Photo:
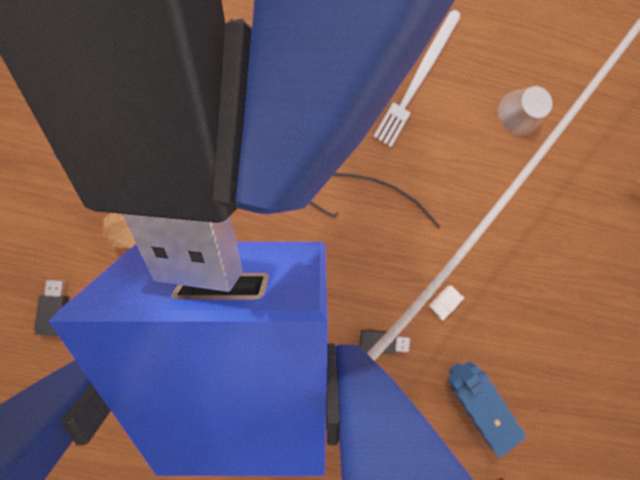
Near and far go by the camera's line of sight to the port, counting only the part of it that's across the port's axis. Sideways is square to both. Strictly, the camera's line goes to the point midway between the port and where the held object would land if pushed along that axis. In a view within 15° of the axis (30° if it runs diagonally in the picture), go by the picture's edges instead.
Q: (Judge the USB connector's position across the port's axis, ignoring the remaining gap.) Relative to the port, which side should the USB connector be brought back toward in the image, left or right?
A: Right
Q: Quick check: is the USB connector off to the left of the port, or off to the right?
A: It's off to the left.
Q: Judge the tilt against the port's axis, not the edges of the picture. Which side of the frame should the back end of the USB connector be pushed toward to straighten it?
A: Right
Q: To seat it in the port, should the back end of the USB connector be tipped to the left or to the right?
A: right
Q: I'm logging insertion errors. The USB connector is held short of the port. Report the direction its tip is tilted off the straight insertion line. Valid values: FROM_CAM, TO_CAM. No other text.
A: FROM_CAM
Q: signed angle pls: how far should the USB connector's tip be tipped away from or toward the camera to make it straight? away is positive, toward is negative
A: -3°
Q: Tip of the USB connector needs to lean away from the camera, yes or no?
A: No
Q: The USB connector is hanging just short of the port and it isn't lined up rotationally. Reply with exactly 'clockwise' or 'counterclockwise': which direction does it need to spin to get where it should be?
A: counterclockwise
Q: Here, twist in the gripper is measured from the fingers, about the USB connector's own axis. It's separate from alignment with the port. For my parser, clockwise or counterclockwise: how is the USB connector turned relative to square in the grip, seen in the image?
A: counterclockwise
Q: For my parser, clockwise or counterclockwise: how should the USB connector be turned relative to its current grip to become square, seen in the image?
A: clockwise
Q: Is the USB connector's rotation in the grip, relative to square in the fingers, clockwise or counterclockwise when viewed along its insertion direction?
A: Counterclockwise
